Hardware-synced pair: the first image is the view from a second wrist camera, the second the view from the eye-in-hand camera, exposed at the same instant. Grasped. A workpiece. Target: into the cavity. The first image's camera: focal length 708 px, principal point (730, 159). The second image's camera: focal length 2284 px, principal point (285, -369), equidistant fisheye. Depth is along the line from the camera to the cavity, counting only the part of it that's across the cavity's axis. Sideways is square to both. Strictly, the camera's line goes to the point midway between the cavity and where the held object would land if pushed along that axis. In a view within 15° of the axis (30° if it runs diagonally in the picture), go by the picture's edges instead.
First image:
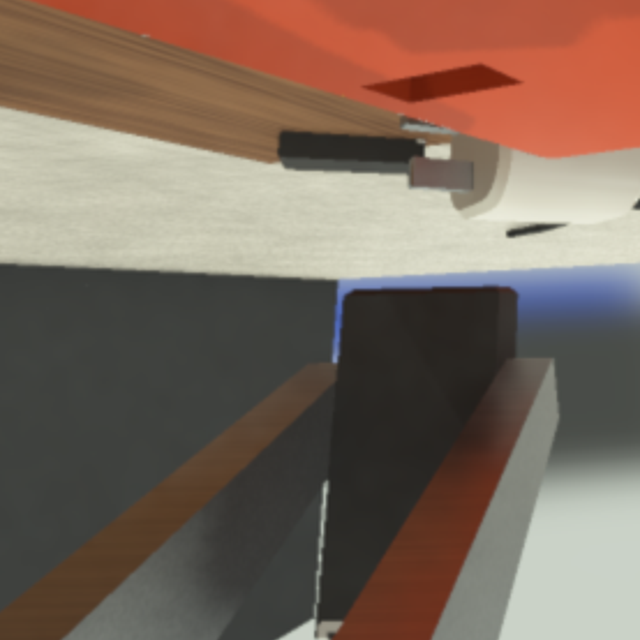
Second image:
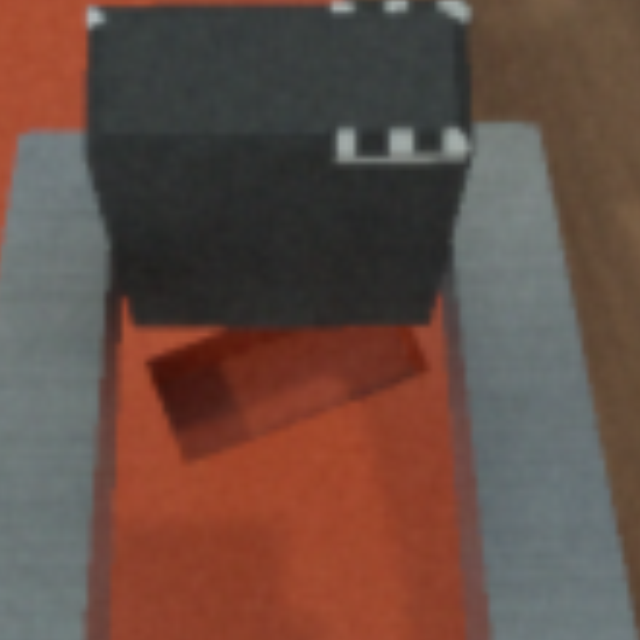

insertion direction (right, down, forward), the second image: [0.02, 0.50, 0.86]
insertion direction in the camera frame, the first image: [-0.04, -0.98, 0.21]
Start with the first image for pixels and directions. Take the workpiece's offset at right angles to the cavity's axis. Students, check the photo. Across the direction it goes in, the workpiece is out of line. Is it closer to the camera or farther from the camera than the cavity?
Farther
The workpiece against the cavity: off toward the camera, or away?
away
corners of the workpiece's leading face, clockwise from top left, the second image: (147, 227), (413, 222), (416, 315), (147, 320)
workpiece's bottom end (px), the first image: (434, 287)
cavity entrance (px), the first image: (442, 84)
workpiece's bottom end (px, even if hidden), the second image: (281, 271)
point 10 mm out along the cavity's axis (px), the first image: (440, 148)
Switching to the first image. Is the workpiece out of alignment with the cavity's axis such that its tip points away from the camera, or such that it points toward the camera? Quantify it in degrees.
toward, 1°
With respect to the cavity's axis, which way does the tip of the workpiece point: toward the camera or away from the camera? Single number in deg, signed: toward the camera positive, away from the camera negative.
1
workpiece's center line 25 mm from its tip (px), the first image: (424, 472)
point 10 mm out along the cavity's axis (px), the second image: (284, 342)
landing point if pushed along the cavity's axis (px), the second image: (290, 356)
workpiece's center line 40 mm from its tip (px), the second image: (278, 96)
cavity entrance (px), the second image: (286, 366)
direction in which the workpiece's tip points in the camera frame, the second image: [0.00, 0.51, 0.86]
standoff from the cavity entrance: 30.4 mm
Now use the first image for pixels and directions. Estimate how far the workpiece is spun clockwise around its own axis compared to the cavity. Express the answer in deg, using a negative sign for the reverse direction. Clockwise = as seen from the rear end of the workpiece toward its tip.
20
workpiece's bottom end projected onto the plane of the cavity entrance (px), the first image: (443, 86)
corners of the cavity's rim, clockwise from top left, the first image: (359, 86), (481, 63), (525, 83), (409, 103)
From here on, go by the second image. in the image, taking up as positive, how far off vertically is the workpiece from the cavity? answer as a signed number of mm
+0.9 mm
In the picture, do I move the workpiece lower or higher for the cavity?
Move it lower in the picture.
